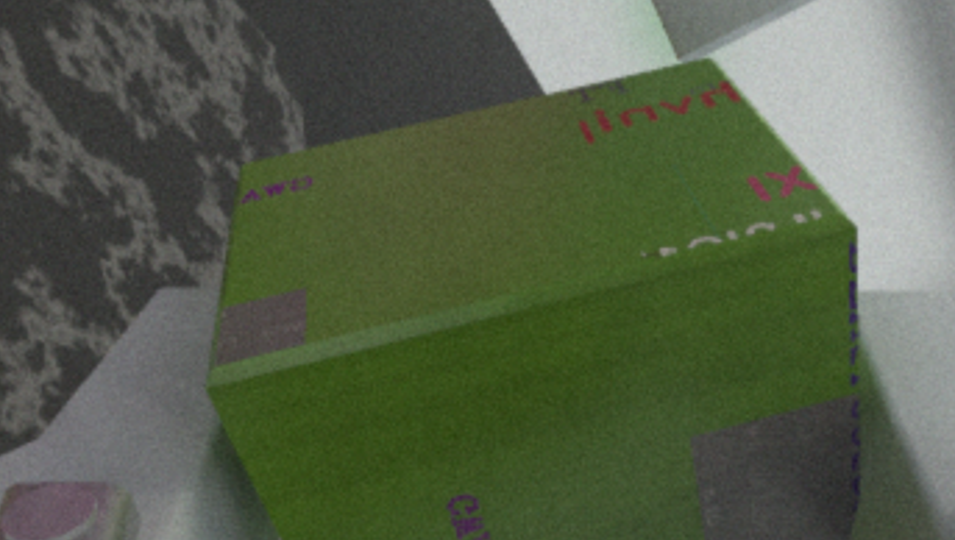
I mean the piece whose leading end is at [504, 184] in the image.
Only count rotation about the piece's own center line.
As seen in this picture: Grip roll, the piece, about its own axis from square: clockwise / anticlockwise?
anticlockwise
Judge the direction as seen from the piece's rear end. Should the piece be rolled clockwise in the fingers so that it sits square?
no
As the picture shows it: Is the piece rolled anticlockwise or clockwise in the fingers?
anticlockwise
